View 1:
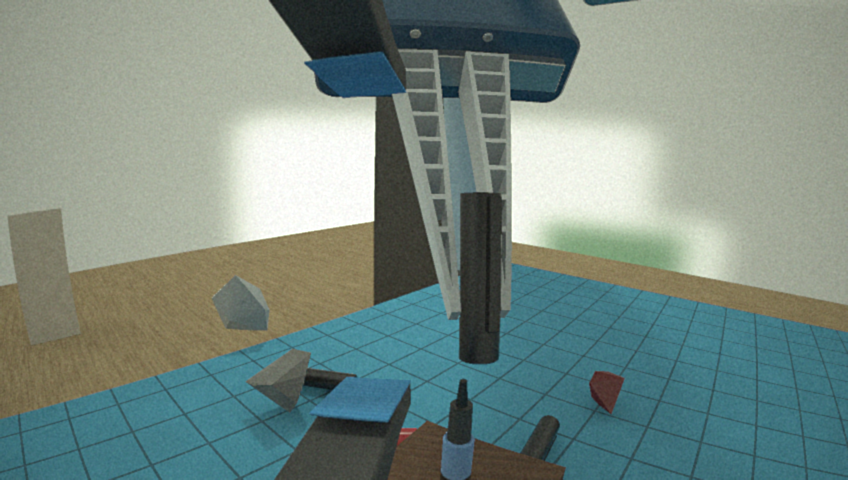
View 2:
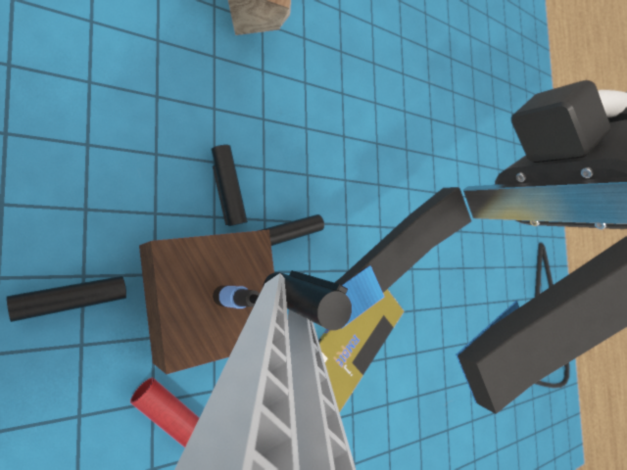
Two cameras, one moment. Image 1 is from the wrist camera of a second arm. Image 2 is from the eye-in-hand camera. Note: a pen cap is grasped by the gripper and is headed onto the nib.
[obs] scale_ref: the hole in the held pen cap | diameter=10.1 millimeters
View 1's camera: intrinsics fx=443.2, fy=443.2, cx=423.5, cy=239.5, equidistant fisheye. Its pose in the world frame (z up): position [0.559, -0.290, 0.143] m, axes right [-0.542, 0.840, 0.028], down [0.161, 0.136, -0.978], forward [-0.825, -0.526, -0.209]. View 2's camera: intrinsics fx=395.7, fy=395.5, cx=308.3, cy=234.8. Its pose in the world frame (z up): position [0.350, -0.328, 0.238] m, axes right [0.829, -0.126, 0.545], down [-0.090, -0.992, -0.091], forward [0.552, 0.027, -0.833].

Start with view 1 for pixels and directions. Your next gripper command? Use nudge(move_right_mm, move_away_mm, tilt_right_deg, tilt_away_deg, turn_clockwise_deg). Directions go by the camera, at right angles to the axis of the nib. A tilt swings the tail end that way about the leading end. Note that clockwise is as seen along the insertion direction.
nudge(-4.7, 4.7, 3, -10, 0)
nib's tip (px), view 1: (463, 380)
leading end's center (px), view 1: (478, 358)
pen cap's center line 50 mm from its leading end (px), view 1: (480, 207)
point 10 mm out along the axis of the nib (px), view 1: (465, 355)
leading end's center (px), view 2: (276, 286)
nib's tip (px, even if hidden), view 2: (262, 299)
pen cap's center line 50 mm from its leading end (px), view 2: (328, 308)
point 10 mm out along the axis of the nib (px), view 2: (272, 300)
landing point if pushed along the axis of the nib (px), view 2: (265, 286)
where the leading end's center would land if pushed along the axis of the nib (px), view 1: (476, 388)
